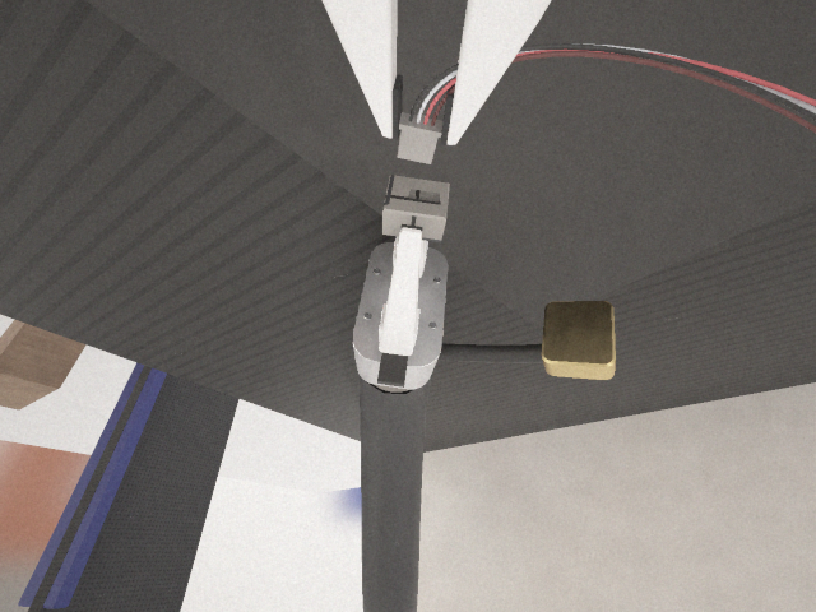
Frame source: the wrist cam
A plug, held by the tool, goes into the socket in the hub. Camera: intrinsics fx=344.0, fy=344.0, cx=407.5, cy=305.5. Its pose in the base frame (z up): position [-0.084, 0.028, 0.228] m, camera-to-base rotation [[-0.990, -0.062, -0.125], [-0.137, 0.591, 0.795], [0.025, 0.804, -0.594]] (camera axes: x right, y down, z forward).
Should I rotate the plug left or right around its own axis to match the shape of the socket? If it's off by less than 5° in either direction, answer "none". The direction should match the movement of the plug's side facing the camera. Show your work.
Across its leading end, its midline runs from (397, 153) to (431, 160)
Matched to the socket, that would run from (397, 153) to (431, 160)
So it's rolled about 0°
So: none
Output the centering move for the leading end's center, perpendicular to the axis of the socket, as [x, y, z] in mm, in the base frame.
[-5.8, -0.3, 0.6]
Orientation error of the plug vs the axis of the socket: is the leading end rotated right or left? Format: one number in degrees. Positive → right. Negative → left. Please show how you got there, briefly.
Leading end at (414, 156)
10 mm back along its center line: (419, 135)
If it were straight, that would be at (417, 132)
The difference has a component of 2.1 px right
At about 2.86 px/mm, that's 2.1 / 2.86 = 0.7 mm
Its tail end leans asin(0.7 / 10) = 4° that way, so its leading end points left
So: -4
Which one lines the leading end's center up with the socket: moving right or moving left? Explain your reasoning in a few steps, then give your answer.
Leading end at (414, 156), socket at (424, 195)
Gap along the axis ≈ 19.2 mm
Pushed straight in, it lands at (411, 194)
Its miss has a component of 13.7 px left
Scale that way ≈ 2.35 px/mm
Offset = 13.7 / 2.35 = 5.8 mm
So: Right
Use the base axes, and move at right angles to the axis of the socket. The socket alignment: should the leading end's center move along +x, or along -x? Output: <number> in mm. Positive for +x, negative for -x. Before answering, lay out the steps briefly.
Move right ≈ 5.8 mm, along [-0.99, -0.05, 0.12]
Move farther from the camera ≈ 0.1 mm, along [-0.11, -0.18, -0.98]
x: 5.8 × -0.99 + 0.1 × -0.11 = -5.8 mm
So: -5.8
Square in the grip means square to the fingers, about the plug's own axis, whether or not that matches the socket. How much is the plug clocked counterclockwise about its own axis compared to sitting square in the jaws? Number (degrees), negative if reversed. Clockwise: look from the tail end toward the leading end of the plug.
0
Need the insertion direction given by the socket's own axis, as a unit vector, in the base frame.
[-0.07, 0.98, -0.17]
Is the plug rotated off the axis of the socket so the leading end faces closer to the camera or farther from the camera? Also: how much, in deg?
Farther, 5°
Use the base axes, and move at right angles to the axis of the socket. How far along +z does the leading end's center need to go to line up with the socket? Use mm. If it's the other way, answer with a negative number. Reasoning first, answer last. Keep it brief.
Move right ≈ 5.8 mm, along [-0.99, -0.05, 0.12]
Move farther from the camera ≈ 0.1 mm, along [-0.11, -0.18, -0.98]
z: 5.8 × 0.12 + 0.1 × -0.98 = 0.6 mm
So: +0.6
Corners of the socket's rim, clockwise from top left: (410, 188), (440, 193), (439, 202), (408, 198)
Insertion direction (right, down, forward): [-0.07, 0.44, 0.89]
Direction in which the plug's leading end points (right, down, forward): [-0.13, 0.35, 0.93]
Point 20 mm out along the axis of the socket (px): (430, 156)
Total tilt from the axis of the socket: 7°
